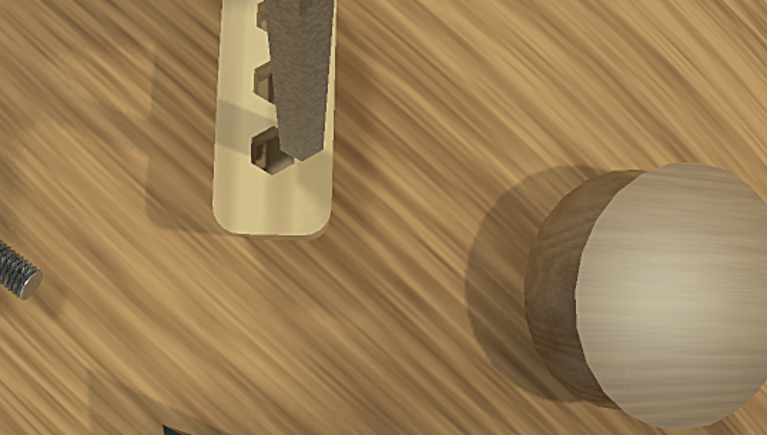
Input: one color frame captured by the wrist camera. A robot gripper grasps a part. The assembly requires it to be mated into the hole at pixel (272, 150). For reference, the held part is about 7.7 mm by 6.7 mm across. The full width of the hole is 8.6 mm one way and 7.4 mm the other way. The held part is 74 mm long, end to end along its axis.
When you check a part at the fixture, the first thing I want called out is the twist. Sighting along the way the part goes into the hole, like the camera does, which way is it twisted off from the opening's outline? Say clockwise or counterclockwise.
counterclockwise

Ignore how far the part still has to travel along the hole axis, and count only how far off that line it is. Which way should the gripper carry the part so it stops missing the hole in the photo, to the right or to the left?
It should carry it to the left.

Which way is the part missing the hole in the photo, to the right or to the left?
It's missing it to the right.

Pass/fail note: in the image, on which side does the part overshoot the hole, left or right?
Right

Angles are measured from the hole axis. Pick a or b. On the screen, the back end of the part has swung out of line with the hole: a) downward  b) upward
b

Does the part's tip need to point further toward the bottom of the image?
No
